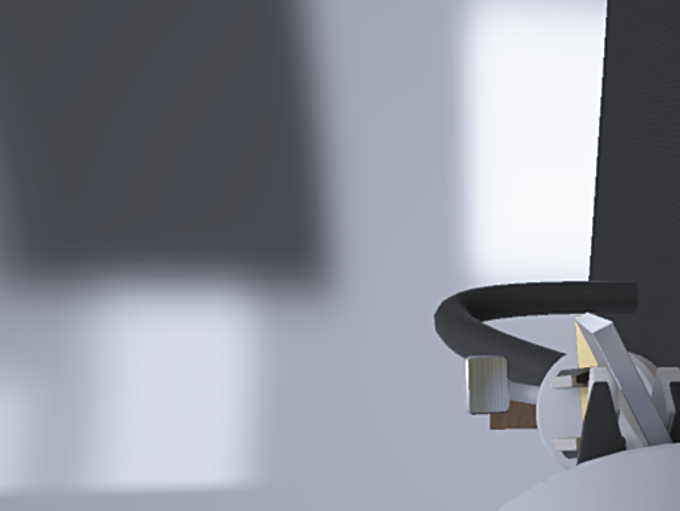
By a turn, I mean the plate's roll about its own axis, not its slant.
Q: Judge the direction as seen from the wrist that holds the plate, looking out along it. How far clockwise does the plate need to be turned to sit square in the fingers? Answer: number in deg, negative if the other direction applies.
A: 27.8
